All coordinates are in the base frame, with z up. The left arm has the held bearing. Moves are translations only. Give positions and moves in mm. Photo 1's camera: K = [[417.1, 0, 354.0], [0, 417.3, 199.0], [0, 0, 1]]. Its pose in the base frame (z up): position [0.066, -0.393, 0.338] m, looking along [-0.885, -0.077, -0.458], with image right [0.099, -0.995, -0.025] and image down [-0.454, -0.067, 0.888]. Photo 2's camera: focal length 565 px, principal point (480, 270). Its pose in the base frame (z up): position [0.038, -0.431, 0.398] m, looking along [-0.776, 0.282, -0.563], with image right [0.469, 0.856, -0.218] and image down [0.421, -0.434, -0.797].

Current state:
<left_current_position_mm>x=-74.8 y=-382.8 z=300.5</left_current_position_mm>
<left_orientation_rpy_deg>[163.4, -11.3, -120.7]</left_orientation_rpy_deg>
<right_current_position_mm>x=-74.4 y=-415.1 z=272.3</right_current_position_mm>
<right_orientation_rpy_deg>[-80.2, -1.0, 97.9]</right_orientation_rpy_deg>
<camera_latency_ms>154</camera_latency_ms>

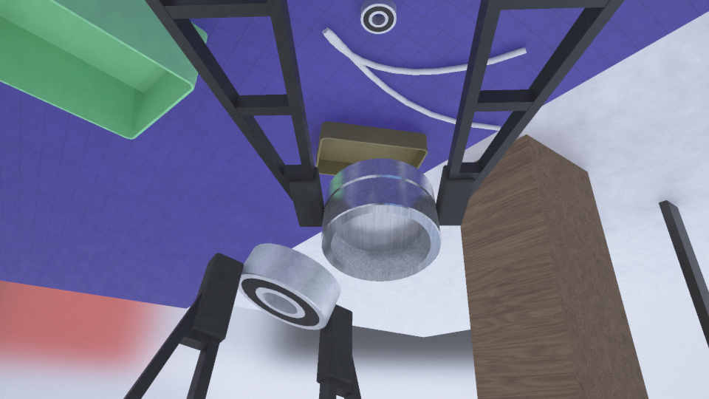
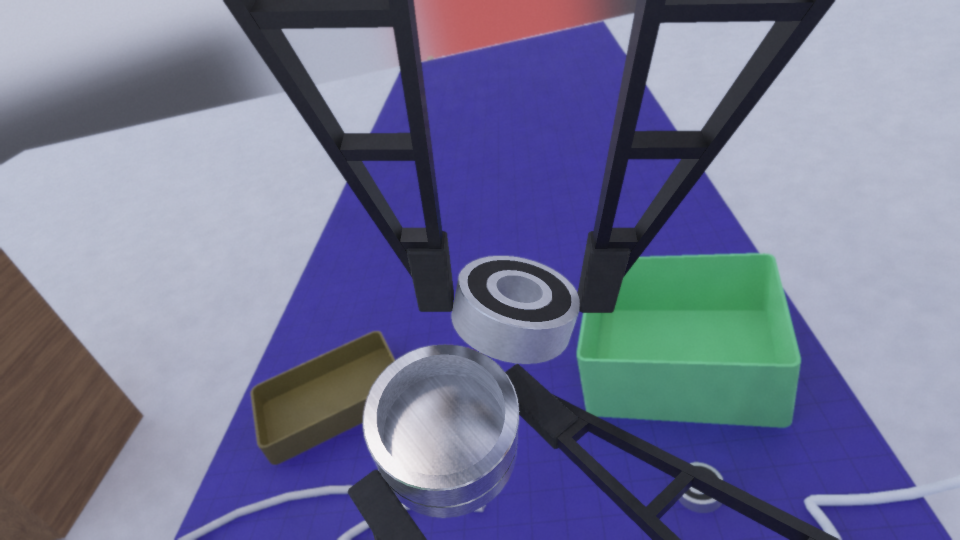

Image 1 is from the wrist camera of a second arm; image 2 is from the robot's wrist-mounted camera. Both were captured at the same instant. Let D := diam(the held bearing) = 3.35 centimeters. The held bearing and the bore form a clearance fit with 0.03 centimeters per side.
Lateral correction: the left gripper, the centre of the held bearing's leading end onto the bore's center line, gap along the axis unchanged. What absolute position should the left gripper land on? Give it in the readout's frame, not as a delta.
x=-65.4 y=-410.9 z=298.2
